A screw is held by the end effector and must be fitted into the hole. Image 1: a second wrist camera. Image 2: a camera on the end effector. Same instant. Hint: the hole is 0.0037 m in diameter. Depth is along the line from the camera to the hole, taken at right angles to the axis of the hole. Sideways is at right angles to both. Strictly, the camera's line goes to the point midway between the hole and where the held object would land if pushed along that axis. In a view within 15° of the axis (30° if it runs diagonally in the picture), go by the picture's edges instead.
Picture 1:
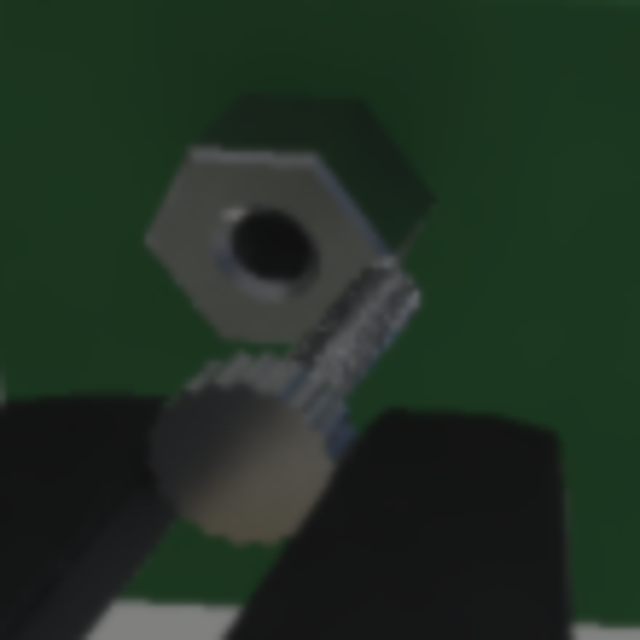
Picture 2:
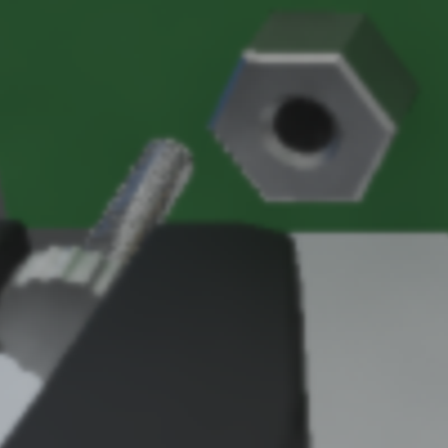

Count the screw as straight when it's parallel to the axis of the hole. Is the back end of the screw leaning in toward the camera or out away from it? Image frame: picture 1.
toward
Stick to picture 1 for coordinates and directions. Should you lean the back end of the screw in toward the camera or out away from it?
away
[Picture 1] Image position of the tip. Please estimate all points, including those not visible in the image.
(388, 292)
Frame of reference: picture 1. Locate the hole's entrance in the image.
(265, 253)
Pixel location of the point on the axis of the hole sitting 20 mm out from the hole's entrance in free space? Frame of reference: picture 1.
(78, 481)
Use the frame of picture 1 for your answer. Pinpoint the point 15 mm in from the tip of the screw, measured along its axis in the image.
(261, 440)
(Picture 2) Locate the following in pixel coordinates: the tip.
(169, 159)
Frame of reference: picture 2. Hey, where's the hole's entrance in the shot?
(300, 131)
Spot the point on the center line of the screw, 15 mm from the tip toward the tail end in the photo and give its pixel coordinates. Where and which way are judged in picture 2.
(77, 308)
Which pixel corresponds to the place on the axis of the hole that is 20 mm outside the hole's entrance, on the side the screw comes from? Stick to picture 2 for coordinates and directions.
(194, 302)
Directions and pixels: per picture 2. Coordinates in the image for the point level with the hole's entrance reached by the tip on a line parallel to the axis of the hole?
(188, 133)
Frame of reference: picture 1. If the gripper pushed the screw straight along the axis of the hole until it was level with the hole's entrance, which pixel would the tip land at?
(413, 257)
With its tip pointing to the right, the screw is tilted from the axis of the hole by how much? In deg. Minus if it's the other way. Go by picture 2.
-3
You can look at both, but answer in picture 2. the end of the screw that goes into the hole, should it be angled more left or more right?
right
